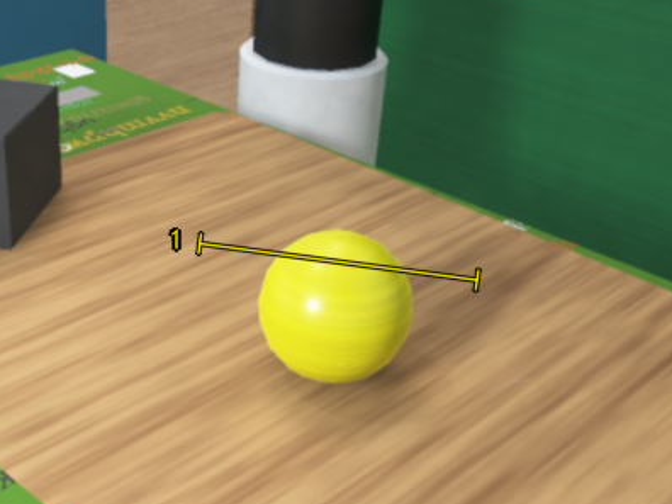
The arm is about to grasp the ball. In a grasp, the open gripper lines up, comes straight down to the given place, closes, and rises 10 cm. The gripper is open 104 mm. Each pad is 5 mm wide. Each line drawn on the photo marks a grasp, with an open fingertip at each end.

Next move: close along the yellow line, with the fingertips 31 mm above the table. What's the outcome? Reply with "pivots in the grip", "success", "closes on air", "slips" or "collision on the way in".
slips
